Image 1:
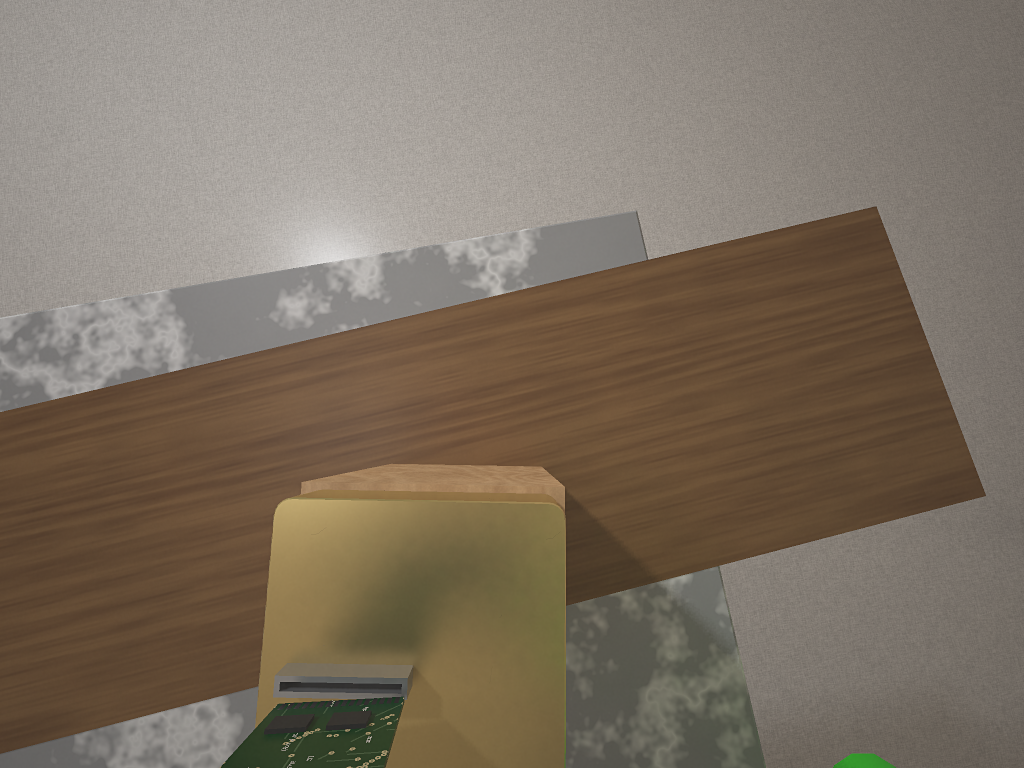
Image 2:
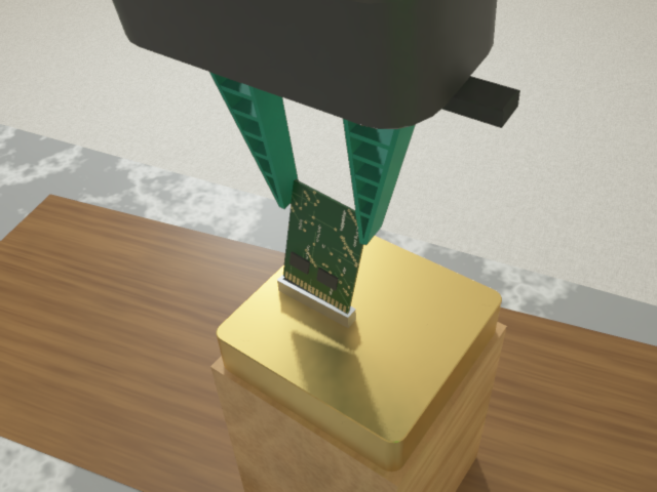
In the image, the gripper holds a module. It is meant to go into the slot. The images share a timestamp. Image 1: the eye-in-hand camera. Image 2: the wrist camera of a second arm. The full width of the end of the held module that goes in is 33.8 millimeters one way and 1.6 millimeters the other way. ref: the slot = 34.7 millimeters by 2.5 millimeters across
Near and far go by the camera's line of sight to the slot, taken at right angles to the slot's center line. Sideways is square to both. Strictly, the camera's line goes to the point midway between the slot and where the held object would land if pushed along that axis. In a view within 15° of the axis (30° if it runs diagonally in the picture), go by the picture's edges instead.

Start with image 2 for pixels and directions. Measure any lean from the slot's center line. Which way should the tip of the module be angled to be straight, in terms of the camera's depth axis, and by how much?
Away from the camera, 2°
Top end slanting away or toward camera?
away
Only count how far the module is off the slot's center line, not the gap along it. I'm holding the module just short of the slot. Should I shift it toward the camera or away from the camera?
I should shift it away from the camera.
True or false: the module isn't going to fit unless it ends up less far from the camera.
False
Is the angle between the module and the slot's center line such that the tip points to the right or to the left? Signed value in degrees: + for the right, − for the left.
-10
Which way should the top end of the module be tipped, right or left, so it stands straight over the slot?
It should be tipped left.
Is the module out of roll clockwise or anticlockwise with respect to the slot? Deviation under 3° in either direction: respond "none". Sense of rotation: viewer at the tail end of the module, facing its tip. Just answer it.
none
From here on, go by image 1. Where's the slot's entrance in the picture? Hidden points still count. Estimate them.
(340, 687)
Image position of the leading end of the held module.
(342, 703)
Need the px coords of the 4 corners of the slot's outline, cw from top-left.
(279, 681), (401, 684), (401, 693), (279, 691)
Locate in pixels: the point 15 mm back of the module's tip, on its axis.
(325, 731)
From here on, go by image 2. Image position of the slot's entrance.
(315, 294)
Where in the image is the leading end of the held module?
(315, 294)
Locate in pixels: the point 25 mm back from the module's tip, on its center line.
(322, 250)
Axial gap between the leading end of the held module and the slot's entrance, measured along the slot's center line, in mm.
3.1 mm
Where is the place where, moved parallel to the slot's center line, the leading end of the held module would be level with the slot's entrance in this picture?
(315, 299)
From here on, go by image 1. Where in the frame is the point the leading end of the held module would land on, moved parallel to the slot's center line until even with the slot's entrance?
(346, 696)
